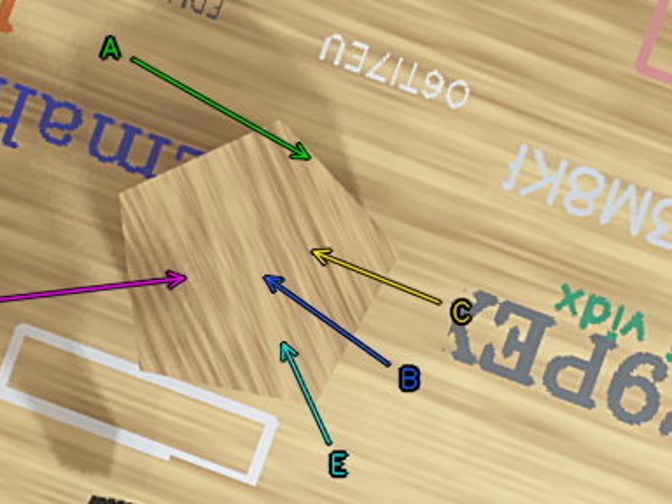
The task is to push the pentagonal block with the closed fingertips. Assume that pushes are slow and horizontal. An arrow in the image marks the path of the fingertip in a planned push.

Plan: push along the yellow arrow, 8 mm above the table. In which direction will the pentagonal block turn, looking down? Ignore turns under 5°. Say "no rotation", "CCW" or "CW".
CCW
